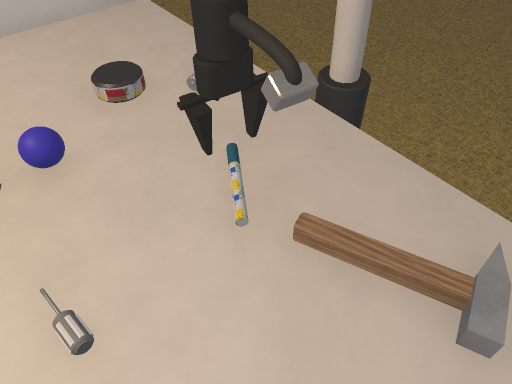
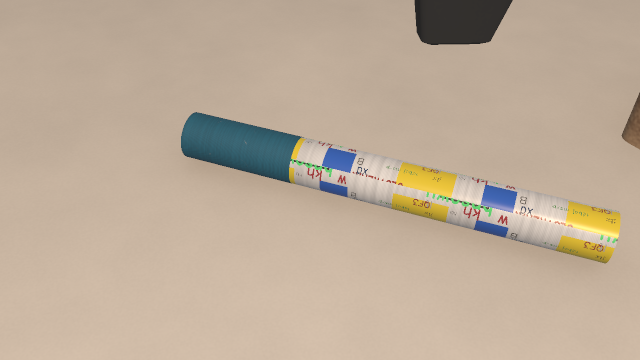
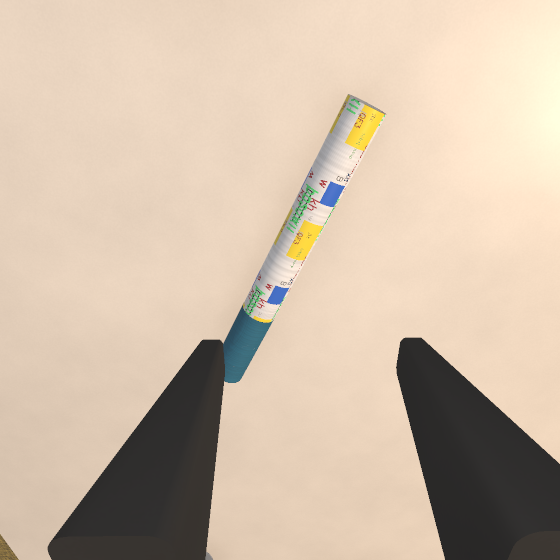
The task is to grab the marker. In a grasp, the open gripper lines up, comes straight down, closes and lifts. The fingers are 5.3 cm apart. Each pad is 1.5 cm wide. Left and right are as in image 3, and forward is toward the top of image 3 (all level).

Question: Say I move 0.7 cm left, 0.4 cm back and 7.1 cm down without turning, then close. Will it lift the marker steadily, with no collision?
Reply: Yes
